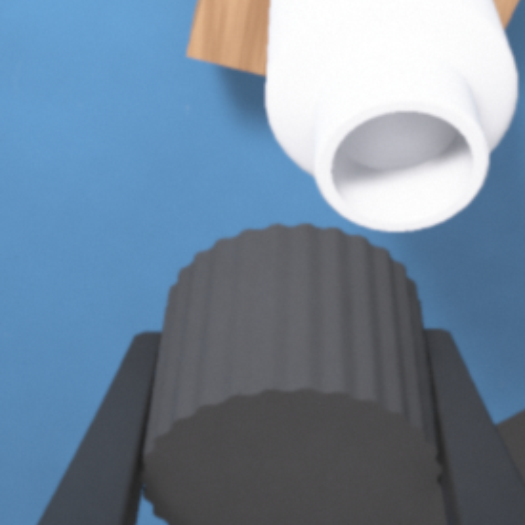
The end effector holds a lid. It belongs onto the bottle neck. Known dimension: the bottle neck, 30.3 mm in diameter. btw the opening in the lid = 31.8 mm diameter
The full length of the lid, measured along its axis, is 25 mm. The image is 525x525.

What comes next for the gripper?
Move the lid 18.4 mm right and 2.5 mm to the far side. Then push it straight on.
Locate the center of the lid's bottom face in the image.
(294, 315)
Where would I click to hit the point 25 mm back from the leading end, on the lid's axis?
(292, 481)
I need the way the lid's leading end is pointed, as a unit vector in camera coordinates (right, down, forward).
[-0.04, -0.55, 0.84]
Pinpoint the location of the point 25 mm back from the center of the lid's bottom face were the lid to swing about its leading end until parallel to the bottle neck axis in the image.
(293, 477)
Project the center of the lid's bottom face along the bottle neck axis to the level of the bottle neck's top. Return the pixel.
(294, 164)
